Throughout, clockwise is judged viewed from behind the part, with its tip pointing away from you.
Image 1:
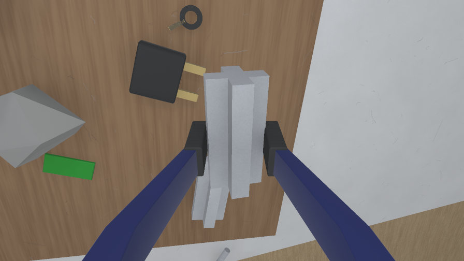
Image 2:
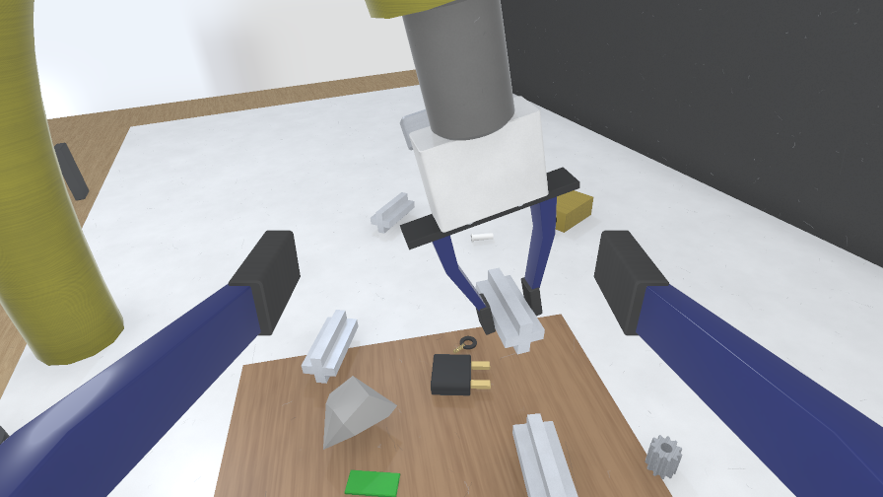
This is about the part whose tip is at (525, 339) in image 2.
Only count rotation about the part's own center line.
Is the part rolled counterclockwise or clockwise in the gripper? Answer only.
counterclockwise
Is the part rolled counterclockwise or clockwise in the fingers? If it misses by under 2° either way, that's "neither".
counterclockwise
